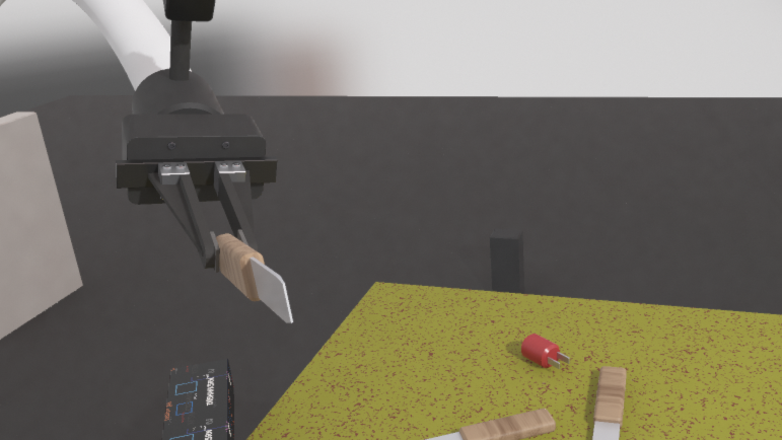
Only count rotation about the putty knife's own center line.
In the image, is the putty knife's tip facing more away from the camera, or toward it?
Toward

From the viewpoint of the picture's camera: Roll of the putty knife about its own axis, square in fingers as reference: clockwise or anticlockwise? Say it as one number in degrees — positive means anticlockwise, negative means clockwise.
10

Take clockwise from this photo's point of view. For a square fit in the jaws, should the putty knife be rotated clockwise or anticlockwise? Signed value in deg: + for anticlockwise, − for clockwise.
-10

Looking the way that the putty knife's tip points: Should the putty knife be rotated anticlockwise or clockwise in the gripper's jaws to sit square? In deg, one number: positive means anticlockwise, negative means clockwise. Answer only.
10
